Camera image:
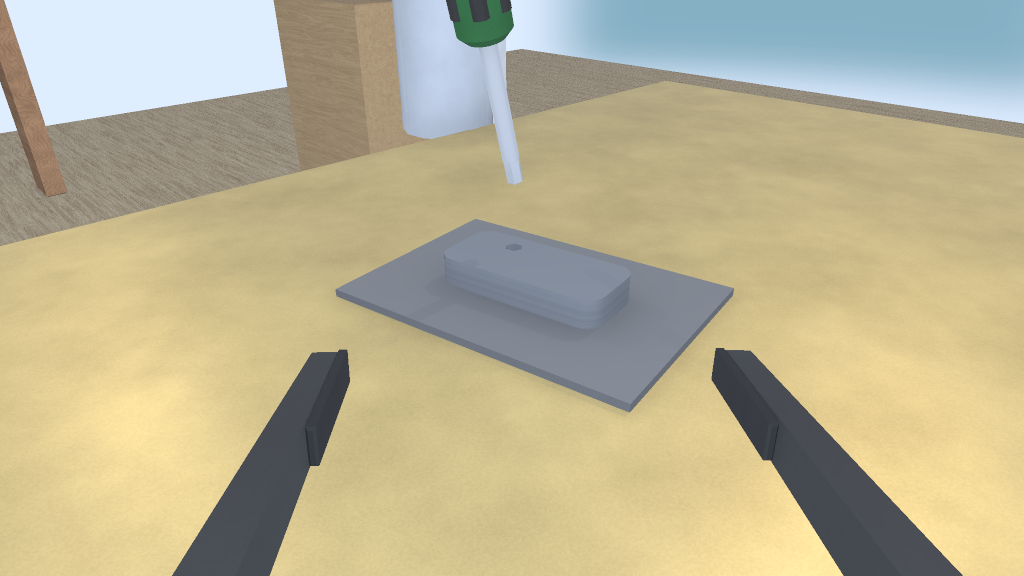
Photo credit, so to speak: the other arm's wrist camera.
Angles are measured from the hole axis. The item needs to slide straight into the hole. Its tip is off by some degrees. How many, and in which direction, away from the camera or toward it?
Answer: 13 degrees, away from the camera.
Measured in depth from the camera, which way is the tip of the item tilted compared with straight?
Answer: Away from the camera
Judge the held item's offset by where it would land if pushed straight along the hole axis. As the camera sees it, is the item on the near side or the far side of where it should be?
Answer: the far side
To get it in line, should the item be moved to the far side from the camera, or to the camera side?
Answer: To the camera side, 4.2 mm.
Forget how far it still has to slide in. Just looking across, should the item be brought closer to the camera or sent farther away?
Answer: closer
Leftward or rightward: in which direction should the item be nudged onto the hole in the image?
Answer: Leftward
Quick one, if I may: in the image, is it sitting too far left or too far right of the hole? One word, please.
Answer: right
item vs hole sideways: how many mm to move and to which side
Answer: 0.7 mm, left
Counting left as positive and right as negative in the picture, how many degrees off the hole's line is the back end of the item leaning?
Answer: 10°
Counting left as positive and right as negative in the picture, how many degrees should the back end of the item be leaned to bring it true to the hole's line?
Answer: -10°
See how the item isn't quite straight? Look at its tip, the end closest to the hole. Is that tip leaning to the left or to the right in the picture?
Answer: Right
